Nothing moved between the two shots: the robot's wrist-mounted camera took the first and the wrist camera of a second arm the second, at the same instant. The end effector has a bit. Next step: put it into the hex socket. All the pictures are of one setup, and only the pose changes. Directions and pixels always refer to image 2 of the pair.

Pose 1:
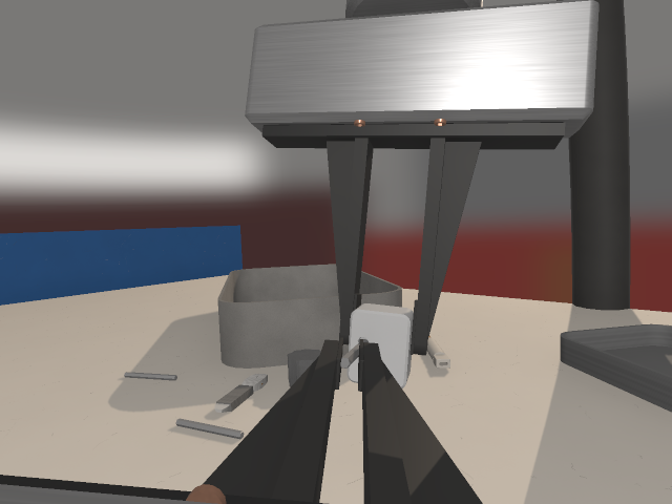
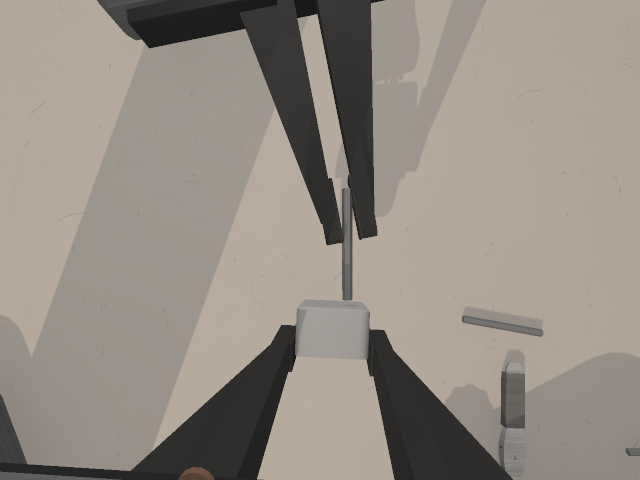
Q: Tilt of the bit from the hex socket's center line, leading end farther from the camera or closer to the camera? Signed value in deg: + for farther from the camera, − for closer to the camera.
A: 6
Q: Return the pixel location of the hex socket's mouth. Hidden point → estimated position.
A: (350, 305)
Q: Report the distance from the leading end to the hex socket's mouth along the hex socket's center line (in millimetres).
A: 2 mm

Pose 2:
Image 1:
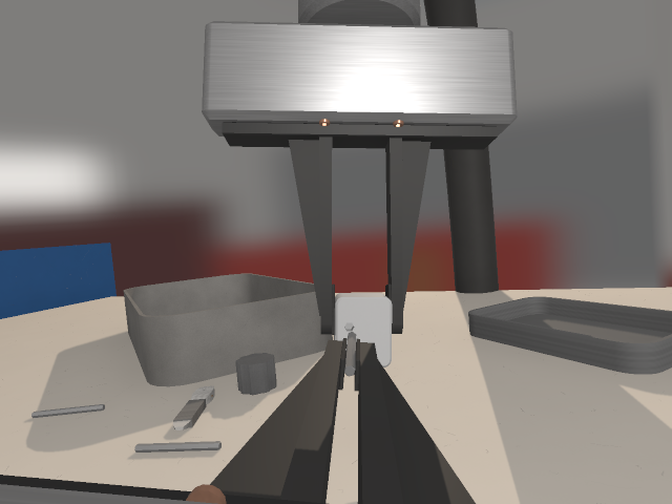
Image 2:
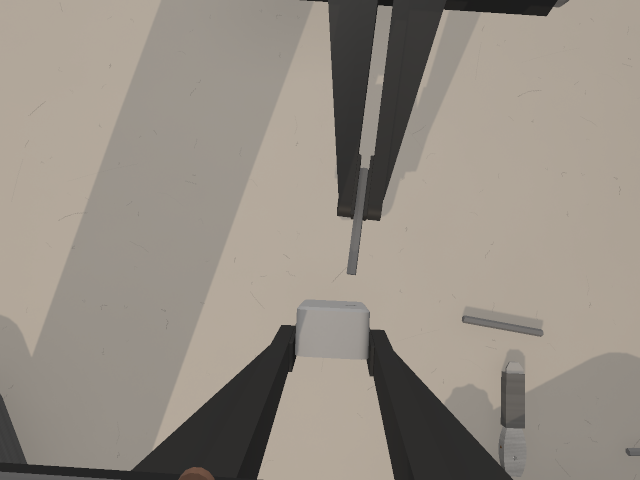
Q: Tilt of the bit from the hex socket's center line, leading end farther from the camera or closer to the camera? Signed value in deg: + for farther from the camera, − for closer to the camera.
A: -3
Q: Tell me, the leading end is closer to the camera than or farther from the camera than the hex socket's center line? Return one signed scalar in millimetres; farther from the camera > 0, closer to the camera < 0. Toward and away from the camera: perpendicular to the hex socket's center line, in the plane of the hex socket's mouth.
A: 1
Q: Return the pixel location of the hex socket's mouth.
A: (350, 305)
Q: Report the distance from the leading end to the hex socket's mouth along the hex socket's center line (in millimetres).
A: 11 mm

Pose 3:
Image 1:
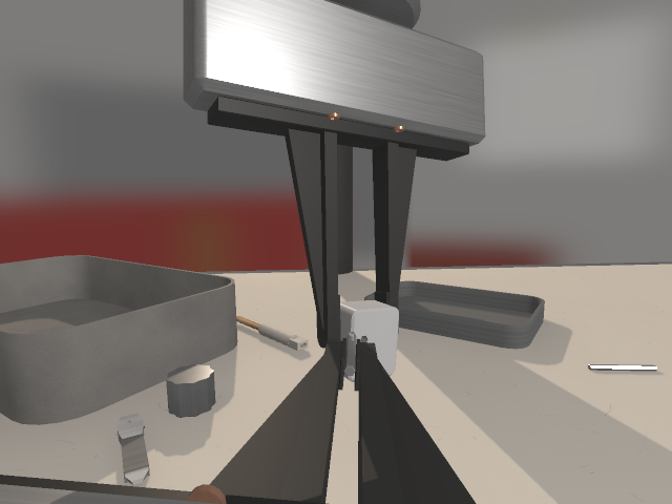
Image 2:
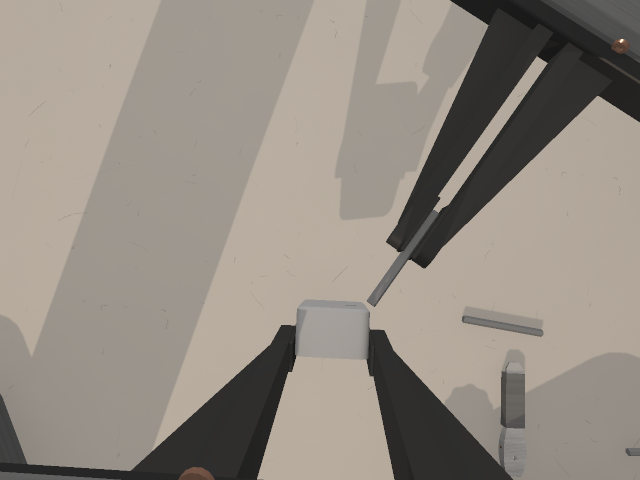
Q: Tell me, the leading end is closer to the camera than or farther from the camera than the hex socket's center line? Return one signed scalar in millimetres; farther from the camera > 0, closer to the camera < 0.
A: -2
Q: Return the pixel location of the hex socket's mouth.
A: (350, 305)
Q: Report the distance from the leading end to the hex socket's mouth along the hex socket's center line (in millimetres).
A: 1 mm
